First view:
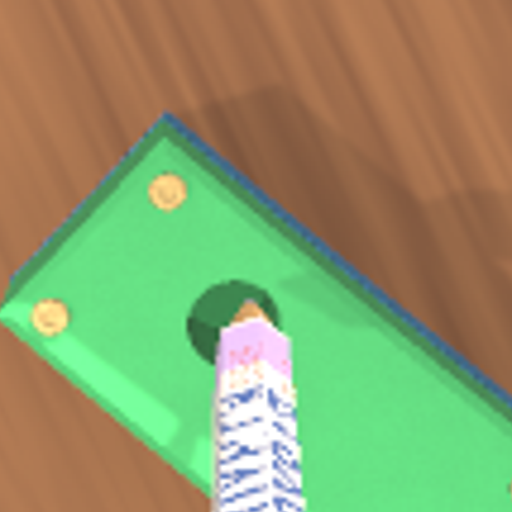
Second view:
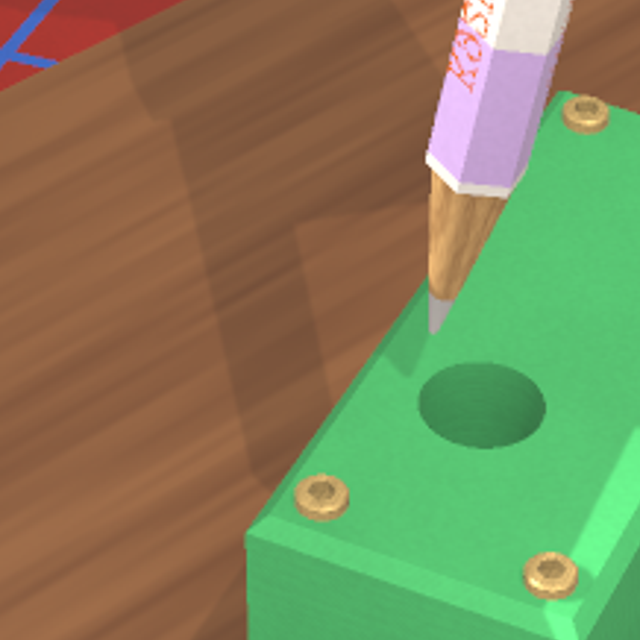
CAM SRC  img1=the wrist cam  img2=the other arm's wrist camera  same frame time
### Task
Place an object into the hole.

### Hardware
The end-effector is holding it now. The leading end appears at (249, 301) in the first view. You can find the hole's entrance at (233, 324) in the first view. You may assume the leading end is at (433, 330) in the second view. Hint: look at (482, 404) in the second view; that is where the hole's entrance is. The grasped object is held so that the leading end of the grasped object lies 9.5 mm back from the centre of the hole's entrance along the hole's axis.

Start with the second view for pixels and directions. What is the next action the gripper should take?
Swing the object's rear end 10 deg left, pivoting on its leading end. Move the object 5.2 mm right. Then slide it straight in.

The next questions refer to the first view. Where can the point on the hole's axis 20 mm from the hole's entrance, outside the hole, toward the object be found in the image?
(240, 350)

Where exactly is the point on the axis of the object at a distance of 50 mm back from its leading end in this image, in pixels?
(254, 439)

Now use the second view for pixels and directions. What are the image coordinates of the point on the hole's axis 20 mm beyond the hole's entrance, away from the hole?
(490, 249)

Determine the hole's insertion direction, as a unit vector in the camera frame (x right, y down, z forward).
[-0.10, 0.64, 0.76]

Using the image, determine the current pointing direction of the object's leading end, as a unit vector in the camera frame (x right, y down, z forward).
[-0.27, 0.65, 0.71]

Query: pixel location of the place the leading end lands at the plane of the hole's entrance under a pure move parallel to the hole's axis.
(430, 402)

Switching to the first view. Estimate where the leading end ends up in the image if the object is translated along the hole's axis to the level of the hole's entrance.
(246, 290)

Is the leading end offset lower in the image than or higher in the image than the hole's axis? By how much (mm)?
higher, 4.9 mm

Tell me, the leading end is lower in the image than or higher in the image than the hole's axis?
higher

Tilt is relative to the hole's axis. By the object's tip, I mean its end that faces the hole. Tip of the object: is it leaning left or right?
Right.
